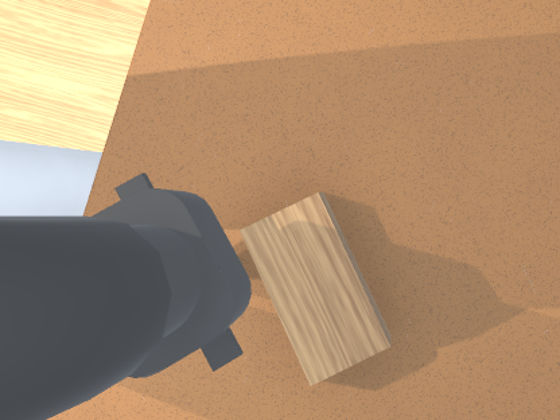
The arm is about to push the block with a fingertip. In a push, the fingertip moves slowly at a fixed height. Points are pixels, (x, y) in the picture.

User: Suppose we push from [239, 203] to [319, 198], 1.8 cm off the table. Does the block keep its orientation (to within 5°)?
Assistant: No.
